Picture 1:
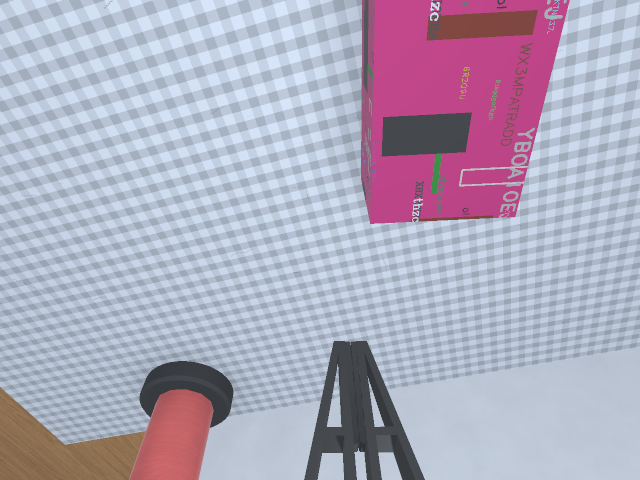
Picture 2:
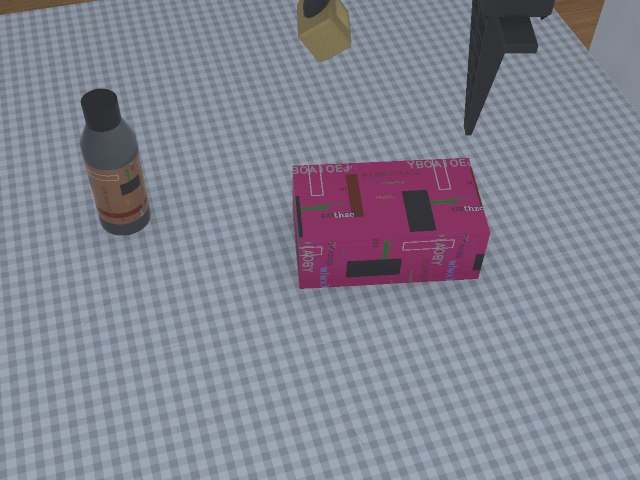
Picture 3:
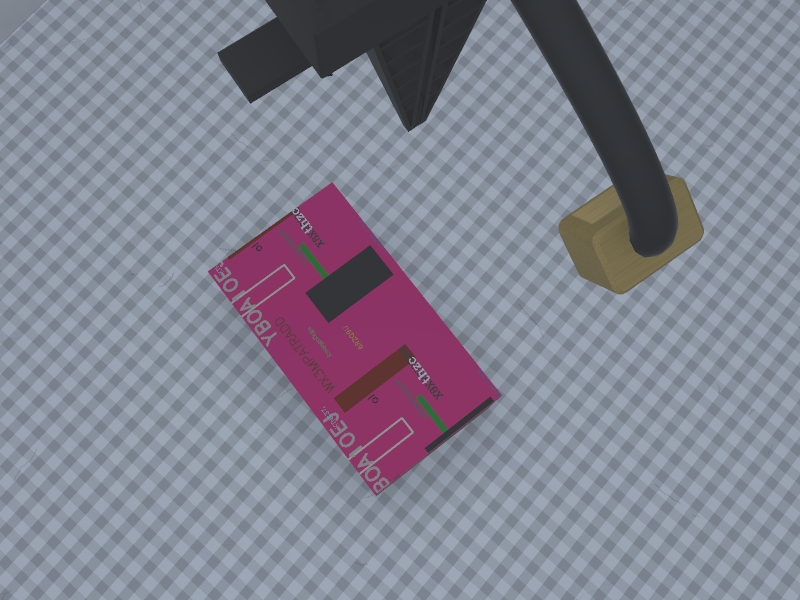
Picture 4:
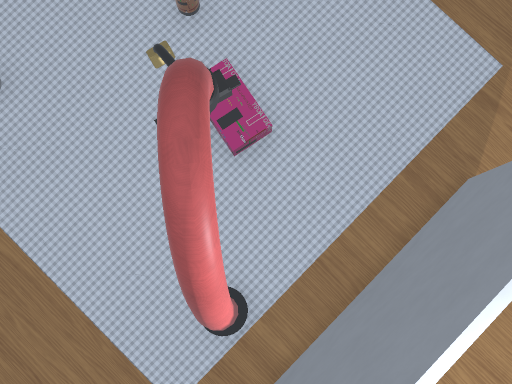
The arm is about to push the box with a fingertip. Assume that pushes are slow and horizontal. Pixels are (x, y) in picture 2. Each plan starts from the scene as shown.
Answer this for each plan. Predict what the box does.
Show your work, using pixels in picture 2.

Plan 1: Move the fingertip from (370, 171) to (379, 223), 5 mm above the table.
Center of mass: (385, 222)
The line of the push goes through the center of mass.
That leaves almost no lever to turn it.
Answer: It slides along with almost no turn.

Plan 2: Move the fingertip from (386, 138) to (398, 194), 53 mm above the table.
Center of mass: (385, 222)
Looking along the push, its line passes 10 mm left of the center of mass.
Pushing on the left turns it clockwise.
Answer: It slides, and turns clockwise by about 10° (seen from above).

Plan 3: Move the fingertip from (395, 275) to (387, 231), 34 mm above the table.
Center of mass: (385, 222)
Looking along the push, its line passes 1 mm left of the center of mass.
That leaves almost no lever to turn it.
Answer: It slides along with almost no turn.

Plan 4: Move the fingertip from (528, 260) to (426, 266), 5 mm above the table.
Center of mass: (385, 222)
Looking along the push, its line passes 30 mm left of the center of mass.
Pushing on the left turns it clockwise.
Answer: It slides, and turns clockwise by about 10° (seen from above).

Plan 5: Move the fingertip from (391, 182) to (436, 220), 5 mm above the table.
Center of mass: (385, 222)
Looking along the push, its line passes 54 mm left of the center of mass.
Pushing on the left turns it clockwise.
Answer: It slides, and turns clockwise by about 25° (seen from above).
